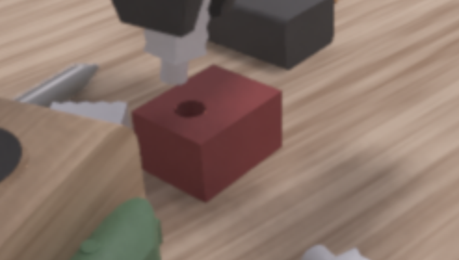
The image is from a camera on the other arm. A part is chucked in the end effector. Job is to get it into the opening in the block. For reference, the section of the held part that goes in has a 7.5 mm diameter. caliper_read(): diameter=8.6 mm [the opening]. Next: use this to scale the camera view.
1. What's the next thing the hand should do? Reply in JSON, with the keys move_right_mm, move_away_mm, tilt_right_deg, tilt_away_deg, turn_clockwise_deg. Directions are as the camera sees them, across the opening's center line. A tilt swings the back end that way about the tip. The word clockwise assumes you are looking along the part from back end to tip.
{"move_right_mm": 3.7, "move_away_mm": -3.6, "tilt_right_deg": -7, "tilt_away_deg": -6, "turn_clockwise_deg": 0}
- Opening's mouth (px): (190, 108)
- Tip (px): (173, 79)
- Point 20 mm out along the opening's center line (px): (184, 43)
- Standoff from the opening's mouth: 0.76 cm
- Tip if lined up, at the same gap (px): (188, 84)
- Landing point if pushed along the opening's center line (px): (176, 103)
